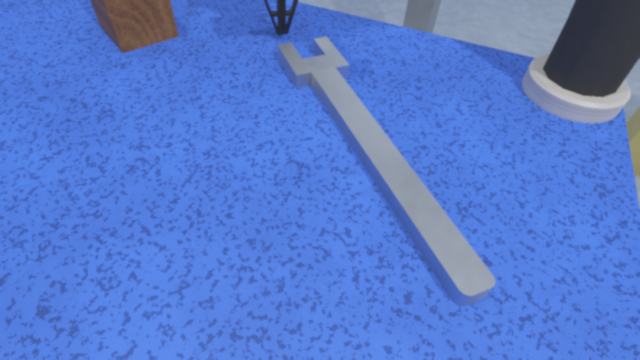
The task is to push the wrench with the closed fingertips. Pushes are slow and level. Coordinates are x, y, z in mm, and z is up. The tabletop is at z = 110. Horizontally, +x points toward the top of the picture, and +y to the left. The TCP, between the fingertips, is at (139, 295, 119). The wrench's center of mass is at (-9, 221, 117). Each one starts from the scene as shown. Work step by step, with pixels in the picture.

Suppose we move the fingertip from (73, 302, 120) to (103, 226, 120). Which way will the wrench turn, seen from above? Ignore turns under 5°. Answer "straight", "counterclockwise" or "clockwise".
Center of mass: (358, 126)
Path: (270, 66) to (346, 52)
Looking along the push, its line passes 106 mm left of the center of mass.
Pushing on the left turns it clockwise.
Answer: clockwise

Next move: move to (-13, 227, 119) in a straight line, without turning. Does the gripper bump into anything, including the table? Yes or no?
Path of the gripper's tip: (282, 33) to (352, 128)
Height above the table: 9 mm to 9 mm
After 28 mm, a finger hits the wrench at (291, 42).
Answer: Yes

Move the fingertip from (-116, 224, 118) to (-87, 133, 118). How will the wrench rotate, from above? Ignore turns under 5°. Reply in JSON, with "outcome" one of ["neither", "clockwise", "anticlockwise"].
Center of mass: (358, 126)
Path: (365, 232) to (490, 202)
Looking along the push, its line passes 101 mm right of the center of mass.
Pushing on the right turns it counterclockwise.
Answer: {"outcome": "anticlockwise"}

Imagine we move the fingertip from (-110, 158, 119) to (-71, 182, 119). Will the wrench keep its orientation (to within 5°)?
Center of mass: (358, 126)
Path: (463, 227) to (417, 182)
Looking along the push, its line passes 1 mm right of the center of mass.
That leaves almost no lever to turn it.
Answer: Yes.

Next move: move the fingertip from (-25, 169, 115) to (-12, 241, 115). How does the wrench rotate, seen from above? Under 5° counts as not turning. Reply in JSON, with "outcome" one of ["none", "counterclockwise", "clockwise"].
Center of mass: (358, 126)
Path: (423, 144) to (335, 130)
Looking along the push, its line passes 7 mm left of the center of mass.
Pushing on the left turns it clockwise.
Answer: {"outcome": "clockwise"}

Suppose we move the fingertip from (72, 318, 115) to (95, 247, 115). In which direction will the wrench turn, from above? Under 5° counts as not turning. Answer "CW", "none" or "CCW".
Center of mass: (358, 126)
Path: (254, 71) to (326, 60)
Looking along the push, its line passes 106 mm left of the center of mass.
Pushing on the left turns it clockwise.
Answer: CW

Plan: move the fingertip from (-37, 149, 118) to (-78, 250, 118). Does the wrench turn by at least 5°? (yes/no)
Center of mass: (358, 126)
Path: (452, 152) to (325, 188)
Looking along the push, its line passes 54 mm left of the center of mass.
Pushing on the left turns it clockwise.
Answer: yes

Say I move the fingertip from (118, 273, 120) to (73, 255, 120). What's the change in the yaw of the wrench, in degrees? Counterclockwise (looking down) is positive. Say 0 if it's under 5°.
Center of mass: (358, 126)
Path: (301, 43) to (318, 67)
The line of the push goes through the center of mass.
That leaves almost no lever to turn it.
Answer: 0
